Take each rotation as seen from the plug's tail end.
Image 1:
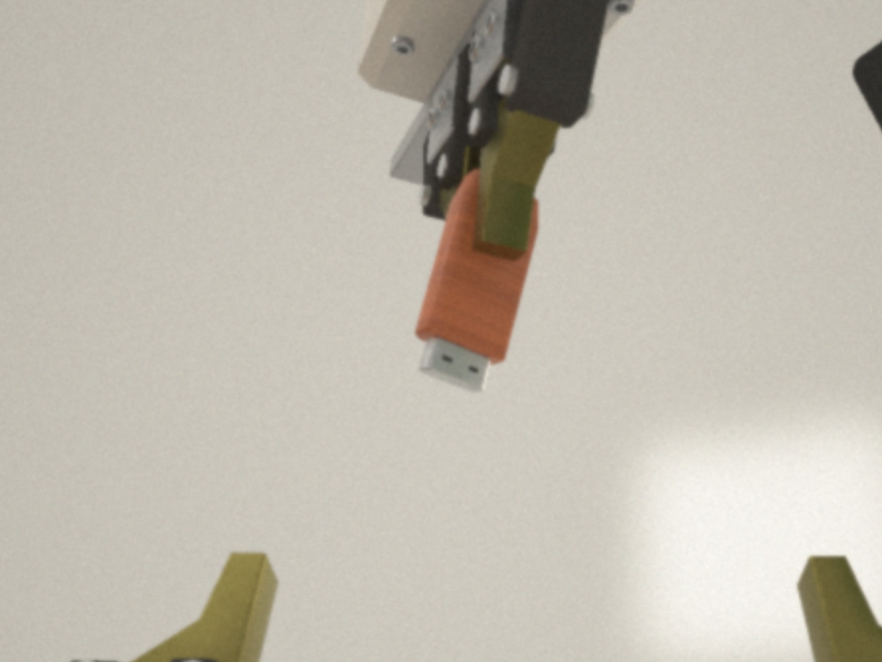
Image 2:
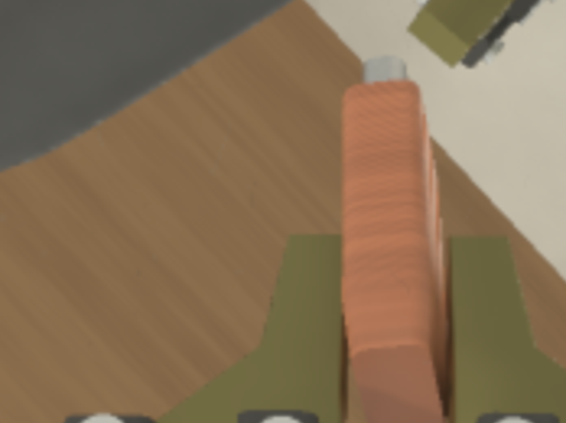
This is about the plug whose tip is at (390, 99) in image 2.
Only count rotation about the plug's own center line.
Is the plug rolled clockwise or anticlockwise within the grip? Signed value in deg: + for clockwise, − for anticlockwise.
-8
